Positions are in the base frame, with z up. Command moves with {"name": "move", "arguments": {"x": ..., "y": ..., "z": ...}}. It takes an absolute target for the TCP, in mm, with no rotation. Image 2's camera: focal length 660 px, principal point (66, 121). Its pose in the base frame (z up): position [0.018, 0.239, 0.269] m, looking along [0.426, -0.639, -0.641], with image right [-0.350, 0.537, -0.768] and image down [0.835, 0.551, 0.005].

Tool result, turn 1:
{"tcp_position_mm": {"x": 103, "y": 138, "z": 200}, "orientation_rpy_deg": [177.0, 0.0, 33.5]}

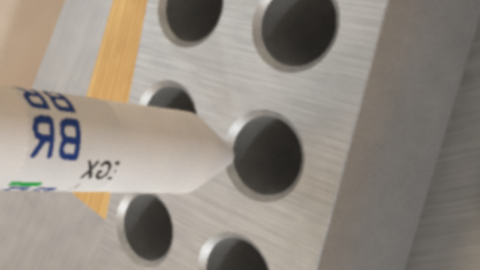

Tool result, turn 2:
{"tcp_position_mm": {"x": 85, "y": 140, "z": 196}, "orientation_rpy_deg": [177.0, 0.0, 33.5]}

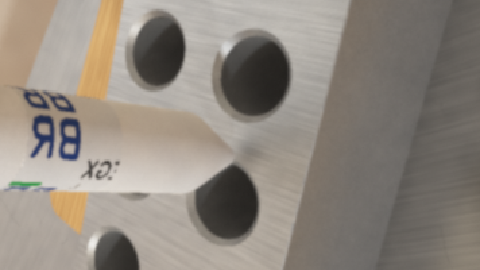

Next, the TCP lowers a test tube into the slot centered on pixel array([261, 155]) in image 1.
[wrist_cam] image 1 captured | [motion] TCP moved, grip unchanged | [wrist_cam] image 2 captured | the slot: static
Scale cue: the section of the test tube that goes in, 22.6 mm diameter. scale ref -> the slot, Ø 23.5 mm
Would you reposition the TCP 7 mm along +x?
{"name": "move", "arguments": {"x": 92, "y": 140, "z": 196}}
